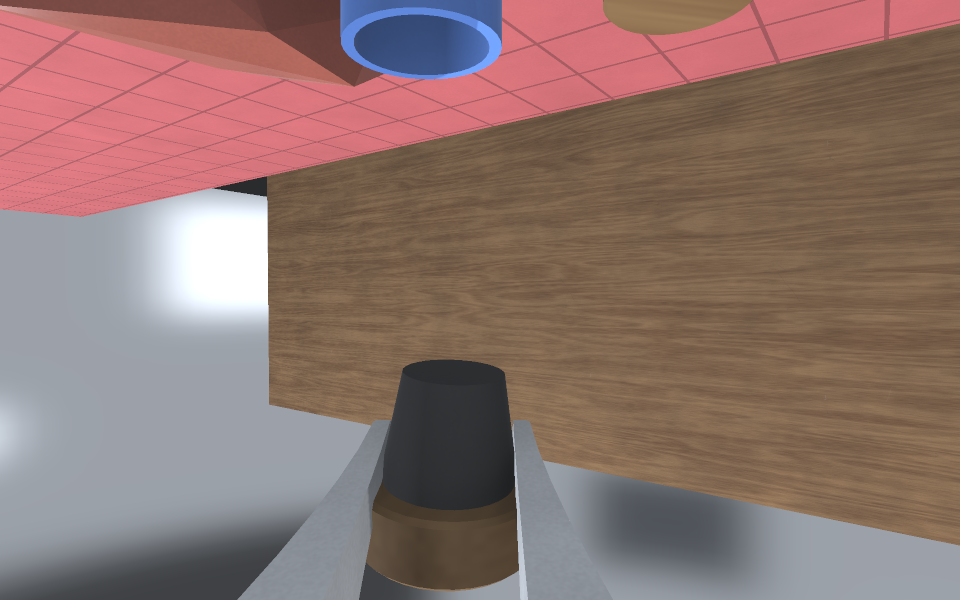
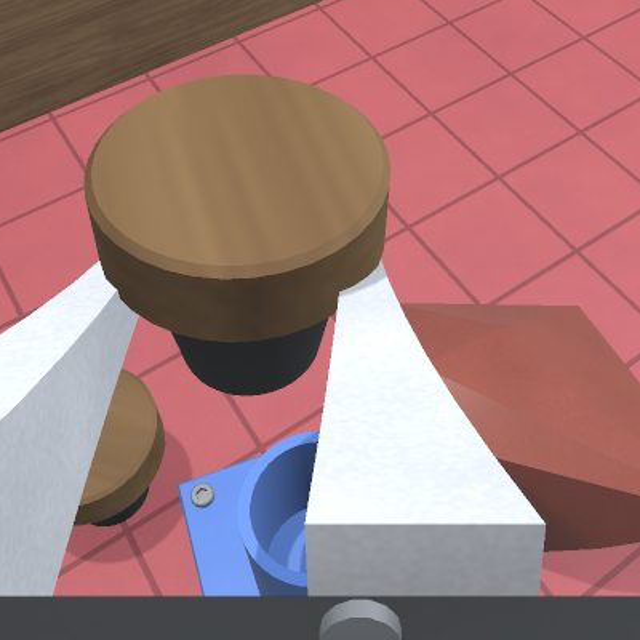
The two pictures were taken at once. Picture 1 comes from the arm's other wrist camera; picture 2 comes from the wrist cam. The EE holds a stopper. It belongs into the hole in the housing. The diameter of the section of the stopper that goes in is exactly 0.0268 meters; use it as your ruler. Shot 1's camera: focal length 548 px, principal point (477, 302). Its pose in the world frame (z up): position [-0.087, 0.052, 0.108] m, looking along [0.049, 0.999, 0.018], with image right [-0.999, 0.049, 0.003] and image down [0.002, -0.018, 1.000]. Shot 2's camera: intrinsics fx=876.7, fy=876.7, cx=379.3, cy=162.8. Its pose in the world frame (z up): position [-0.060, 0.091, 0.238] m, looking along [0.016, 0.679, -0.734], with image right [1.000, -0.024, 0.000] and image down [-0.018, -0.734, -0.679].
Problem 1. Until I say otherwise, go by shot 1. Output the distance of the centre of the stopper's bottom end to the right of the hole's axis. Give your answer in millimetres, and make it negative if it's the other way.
6.1
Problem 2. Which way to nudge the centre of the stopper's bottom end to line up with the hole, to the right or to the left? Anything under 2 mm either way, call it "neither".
Left
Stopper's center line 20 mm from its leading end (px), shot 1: (449, 465)
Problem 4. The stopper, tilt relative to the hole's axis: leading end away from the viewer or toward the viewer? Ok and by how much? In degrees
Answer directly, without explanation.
6.1° toward
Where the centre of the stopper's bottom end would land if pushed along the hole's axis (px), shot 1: (452, 47)
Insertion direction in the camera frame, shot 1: [0.00, -1.00, -0.02]
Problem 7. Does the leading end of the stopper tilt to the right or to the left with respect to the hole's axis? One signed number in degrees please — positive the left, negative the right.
-2.7
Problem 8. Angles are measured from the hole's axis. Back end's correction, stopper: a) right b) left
a
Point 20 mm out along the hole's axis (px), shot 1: (422, 148)
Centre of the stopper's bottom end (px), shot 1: (453, 371)
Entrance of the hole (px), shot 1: (422, 48)
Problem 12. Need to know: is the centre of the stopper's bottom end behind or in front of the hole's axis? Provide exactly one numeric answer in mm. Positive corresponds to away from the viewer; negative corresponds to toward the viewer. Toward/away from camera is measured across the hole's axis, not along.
-1.0
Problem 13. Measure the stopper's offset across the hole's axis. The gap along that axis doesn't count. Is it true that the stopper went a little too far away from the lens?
No
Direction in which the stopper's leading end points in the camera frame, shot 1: [0.05, -0.99, -0.12]
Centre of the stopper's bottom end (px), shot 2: (251, 336)
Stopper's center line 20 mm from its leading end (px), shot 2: (245, 245)
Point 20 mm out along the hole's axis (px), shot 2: (310, 462)
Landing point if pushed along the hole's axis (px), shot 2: (285, 506)
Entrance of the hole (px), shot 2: (315, 504)
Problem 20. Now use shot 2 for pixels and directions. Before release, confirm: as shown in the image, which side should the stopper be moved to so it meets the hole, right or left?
Right
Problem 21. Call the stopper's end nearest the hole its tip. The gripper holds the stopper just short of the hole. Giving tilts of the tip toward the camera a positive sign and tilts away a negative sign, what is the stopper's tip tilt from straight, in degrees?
+5.0°
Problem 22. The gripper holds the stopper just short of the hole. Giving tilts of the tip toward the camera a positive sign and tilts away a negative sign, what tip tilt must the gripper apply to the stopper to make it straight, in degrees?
-5.0°
